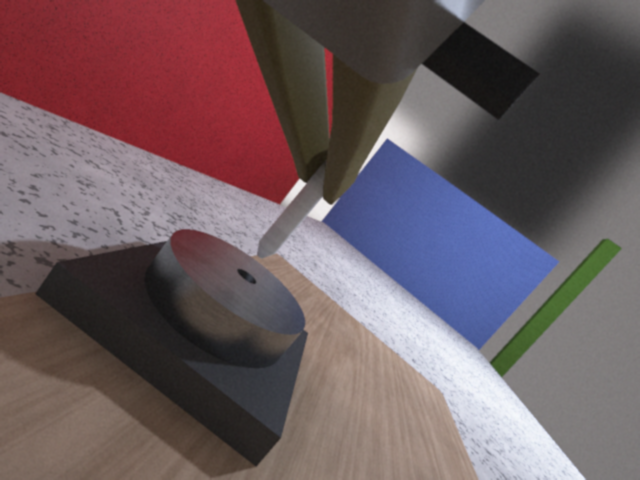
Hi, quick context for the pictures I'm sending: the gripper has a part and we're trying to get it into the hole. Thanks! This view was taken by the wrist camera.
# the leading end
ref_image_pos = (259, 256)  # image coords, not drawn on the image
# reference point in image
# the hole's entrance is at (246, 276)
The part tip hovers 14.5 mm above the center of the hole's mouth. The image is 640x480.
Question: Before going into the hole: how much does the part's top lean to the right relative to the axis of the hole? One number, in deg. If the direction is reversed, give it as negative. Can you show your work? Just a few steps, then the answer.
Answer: Leading end at (259, 256)
50 mm back along its center line: (316, 187)
If it were straight, that would be at (314, 185)
The difference has a component of 3.1 px to the right
At about 1.85 px/mm, that's 3.1 / 1.85 = 1.7 mm
Its top leans asin(1.7 / 50) = 2° that way, so its leading end points to the left
So: 2
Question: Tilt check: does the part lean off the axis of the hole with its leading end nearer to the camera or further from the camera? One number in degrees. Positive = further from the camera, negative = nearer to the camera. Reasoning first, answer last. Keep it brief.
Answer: If it were straight, the part would be seen about 75° from end-on
It's seen about 73° from end-on
Its top leans 75 - 73 = 2° nearer to the camera, so its leading end points further from the camera
So: 2
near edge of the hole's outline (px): (244, 279)
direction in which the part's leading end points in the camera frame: [-0.64, 0.75, 0.14]
